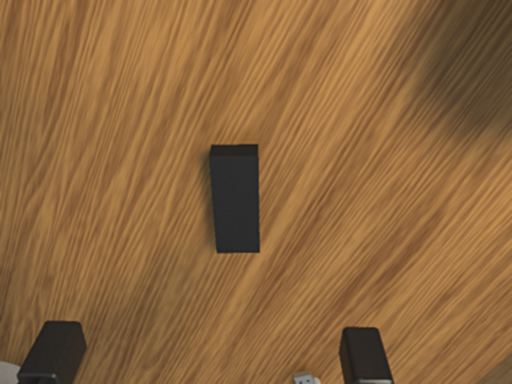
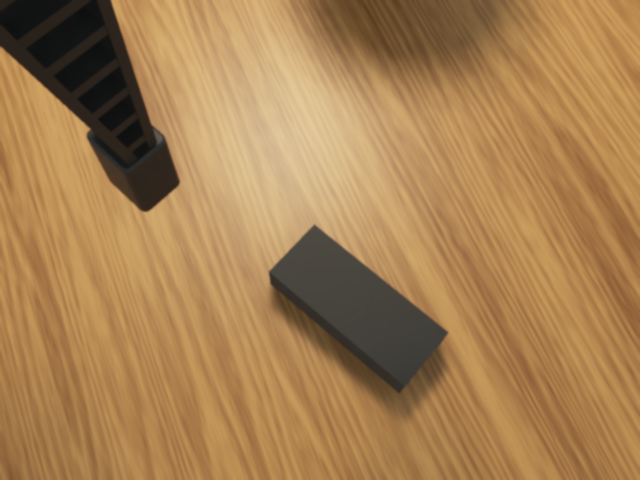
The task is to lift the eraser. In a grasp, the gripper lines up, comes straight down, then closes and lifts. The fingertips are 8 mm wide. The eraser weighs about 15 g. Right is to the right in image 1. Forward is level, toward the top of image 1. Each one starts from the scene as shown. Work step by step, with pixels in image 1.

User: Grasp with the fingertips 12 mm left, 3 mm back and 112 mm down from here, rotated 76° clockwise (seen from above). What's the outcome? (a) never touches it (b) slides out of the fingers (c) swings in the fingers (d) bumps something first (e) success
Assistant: Open fingertips: [188, 92] and [226, 215]
Their height above the table: 8 mm
Way in: a finger hits the eraser at [216, 224].
Answer: d

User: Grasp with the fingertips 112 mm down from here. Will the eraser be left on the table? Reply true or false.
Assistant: Open fingertips: [162, 150] and [304, 154]
Their height above the table: 8 mm
Way in: clear.
The fingers overlap it by 5 mm from their tips.
Width at the pads: 23 mm
Once gripped, the pads press on it head-on.
Weight: about 15 g
Center of mass: [236, 201], 28 mm horizontally from the middle of where it's gripped
The pads can hold that.
Answer: false

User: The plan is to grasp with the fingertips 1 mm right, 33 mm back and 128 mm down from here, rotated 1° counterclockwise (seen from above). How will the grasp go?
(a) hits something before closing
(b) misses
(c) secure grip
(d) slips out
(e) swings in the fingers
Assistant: Open fingertips: [177, 192] and [301, 193]
Their height above the table: -8 mm
Way in: a finger hits the table at [303, 194].
Answer: a

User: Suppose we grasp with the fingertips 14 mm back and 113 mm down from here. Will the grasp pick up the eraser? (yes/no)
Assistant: Open fingertips: [165, 175] and [301, 178]
Their height above the table: 7 mm
Way in: clear.
The fingers overlap it by 6 mm from their tips.
Width at the pads: 23 mm
Once gripped, the pads press on it head-on.
Weight: about 15 g
Center of mass: [236, 201], 15 mm horizontally from the middle of where it's gripped
The pads can hold that.
Answer: yes

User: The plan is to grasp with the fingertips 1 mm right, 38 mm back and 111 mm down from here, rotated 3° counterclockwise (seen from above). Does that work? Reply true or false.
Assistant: Open fingertips: [171, 218] and [301, 216]
Their height above the table: 8 mm
Way in: clear.
The fingers overlap it by 5 mm from their tips.
Width at the pads: 23 mm
Once gripped, the pads press on it head-on.
Weight: about 15 g
Center of mass: [236, 201], 9 mm horizontally from the middle of where it's gripped
The pads can hold that.
Answer: true
